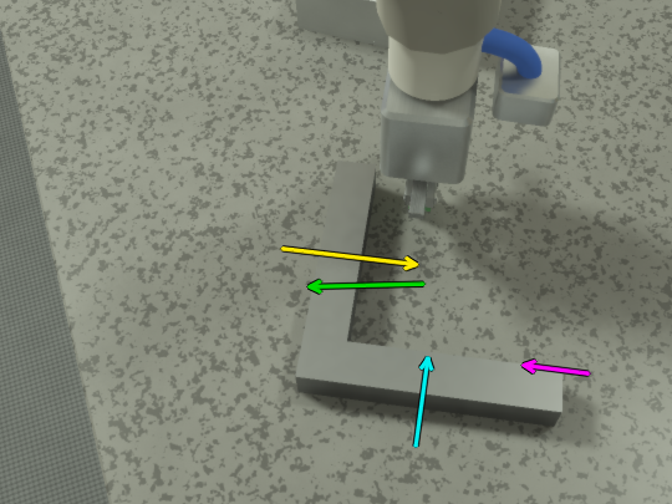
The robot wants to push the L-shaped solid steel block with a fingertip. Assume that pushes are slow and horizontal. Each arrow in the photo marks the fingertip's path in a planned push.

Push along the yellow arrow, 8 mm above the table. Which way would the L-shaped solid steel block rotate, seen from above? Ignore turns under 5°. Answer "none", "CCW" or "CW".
CW

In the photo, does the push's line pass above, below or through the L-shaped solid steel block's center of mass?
Above it

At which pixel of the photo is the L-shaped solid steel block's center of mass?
[386, 319]

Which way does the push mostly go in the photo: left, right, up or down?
right

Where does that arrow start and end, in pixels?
From [283, 248] to [416, 264]
